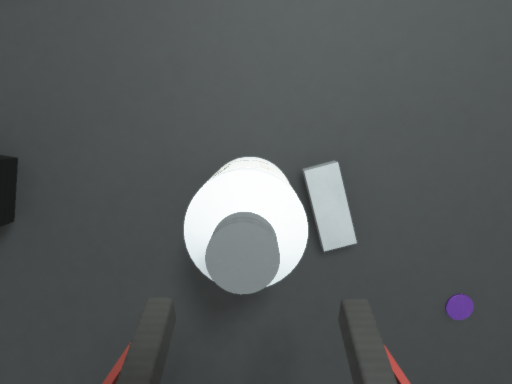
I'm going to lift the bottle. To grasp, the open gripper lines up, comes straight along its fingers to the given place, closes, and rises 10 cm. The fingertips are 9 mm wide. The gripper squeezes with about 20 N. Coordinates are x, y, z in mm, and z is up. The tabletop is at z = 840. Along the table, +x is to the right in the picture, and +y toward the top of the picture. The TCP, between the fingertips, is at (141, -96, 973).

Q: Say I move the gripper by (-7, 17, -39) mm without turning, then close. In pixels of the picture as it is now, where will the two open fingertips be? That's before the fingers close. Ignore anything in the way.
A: (178, 232) and (306, 233)

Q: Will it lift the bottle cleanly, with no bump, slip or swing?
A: Yes.
